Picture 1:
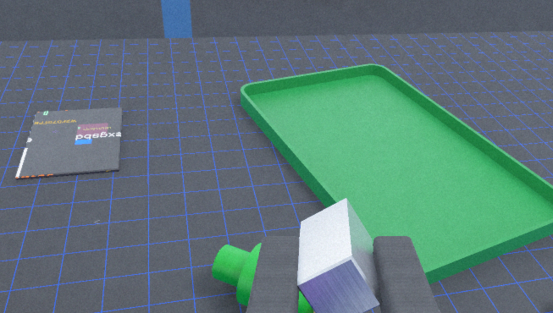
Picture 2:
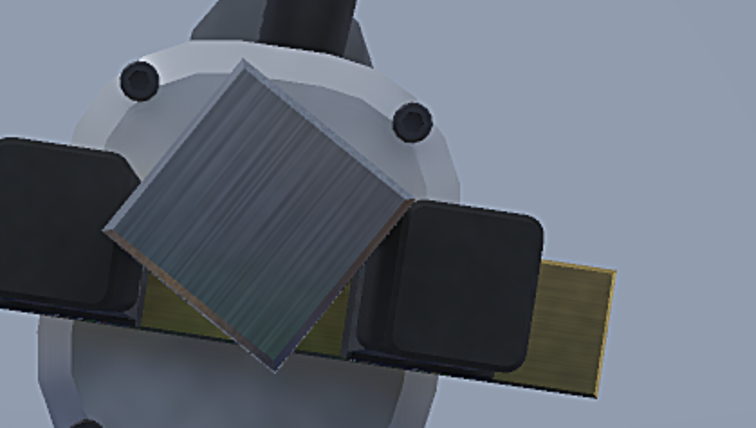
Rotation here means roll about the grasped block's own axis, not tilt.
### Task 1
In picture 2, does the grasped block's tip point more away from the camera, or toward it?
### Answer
Toward
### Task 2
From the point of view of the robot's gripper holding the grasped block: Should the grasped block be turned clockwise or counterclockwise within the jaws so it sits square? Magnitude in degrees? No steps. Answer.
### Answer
30.6° clockwise
